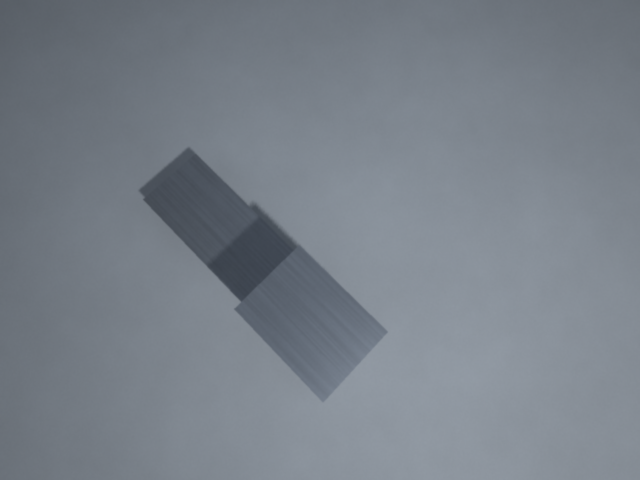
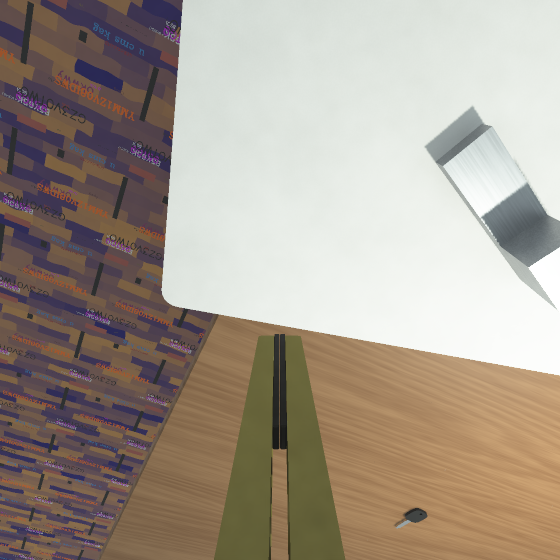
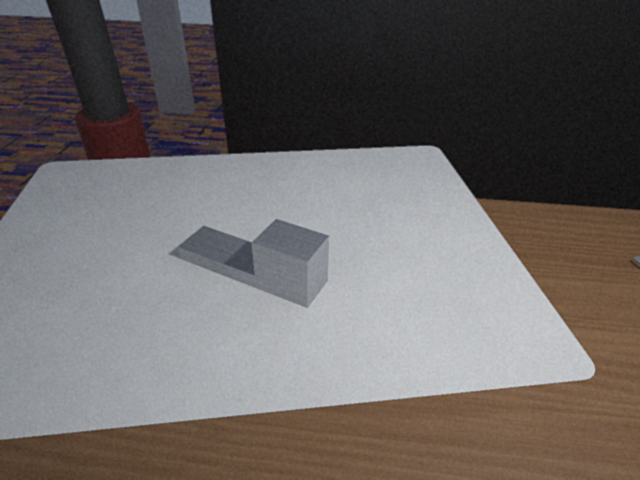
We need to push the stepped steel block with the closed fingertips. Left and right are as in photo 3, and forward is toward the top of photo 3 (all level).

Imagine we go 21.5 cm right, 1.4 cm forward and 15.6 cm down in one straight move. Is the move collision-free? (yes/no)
no
